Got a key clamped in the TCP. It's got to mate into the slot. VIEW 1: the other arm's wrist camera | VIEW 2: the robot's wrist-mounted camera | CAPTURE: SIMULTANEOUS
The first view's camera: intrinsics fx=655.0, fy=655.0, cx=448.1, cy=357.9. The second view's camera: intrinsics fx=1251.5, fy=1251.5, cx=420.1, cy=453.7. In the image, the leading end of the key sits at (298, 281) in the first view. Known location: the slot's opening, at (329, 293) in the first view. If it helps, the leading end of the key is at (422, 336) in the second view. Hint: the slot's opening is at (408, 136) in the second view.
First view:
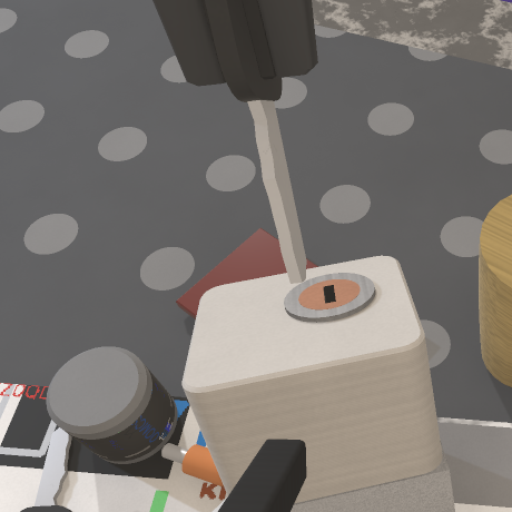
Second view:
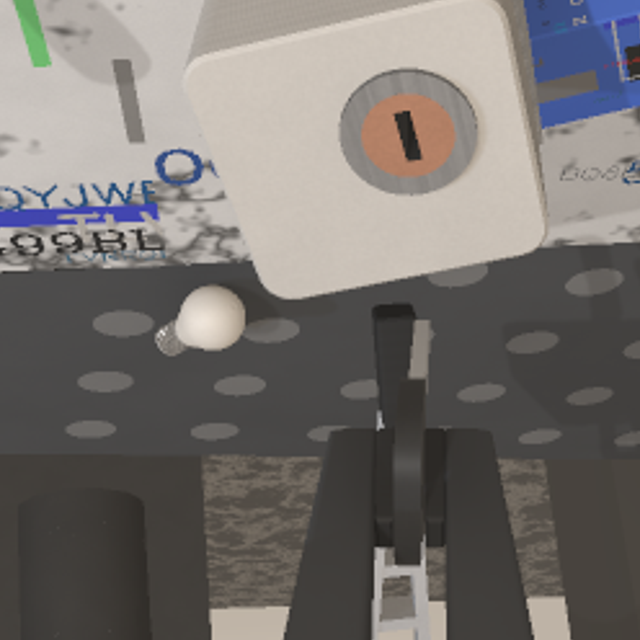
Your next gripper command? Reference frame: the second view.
Tilt the key's tail end 2 degrees to the right and 15 degrees further from the camera, pivoting on its tip. Roll it 14 degrees anticlockwise, as seen from its tail end. Move the key 2.4 mm to the left and 25.5 mm nearer to the camera. Then slide it straight in.
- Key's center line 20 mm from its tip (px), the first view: (274, 168)
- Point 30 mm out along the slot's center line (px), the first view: (299, 165)
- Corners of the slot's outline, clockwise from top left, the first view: (323, 286), (333, 284), (336, 301), (325, 303)
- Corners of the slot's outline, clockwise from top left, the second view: (393, 113), (409, 109), (422, 158), (407, 162)
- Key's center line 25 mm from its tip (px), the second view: (416, 410)
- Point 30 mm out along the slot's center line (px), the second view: (406, 252)
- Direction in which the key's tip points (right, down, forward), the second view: [0.04, -0.49, 0.87]
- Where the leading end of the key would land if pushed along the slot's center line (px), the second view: (422, 273)
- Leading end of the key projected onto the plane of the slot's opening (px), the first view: (317, 356)
